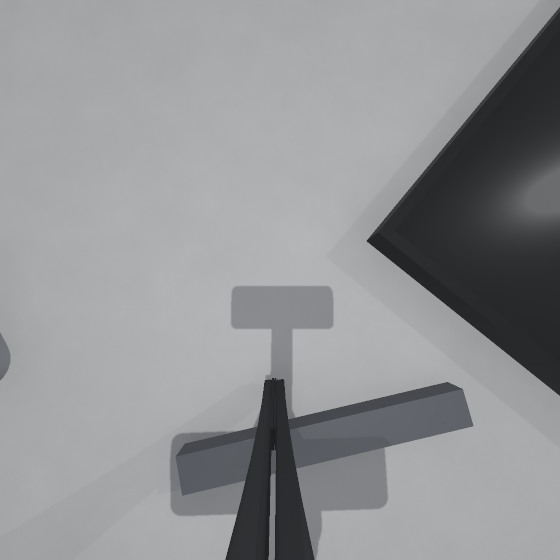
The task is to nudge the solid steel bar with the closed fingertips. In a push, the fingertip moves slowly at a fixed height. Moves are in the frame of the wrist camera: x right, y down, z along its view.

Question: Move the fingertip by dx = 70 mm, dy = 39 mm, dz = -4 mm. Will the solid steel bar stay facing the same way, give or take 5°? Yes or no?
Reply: No
